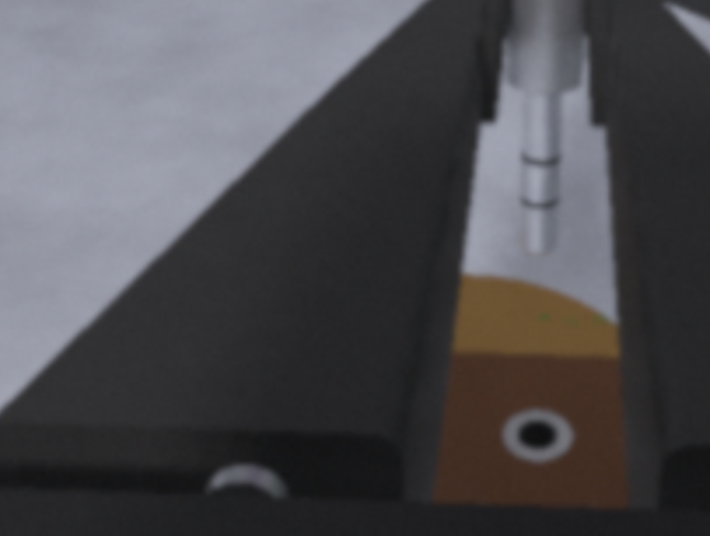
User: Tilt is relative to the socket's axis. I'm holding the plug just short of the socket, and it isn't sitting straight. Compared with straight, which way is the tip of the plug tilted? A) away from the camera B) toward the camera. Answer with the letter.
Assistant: B

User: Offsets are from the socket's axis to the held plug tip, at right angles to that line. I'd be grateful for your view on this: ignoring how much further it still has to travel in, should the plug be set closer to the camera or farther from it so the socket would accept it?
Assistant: closer

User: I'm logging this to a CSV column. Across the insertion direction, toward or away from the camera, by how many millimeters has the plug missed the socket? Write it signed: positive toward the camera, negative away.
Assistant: -12

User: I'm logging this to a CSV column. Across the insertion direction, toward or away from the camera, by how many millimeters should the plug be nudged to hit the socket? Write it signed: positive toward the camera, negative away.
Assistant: 12

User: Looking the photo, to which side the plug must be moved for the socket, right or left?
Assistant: Right
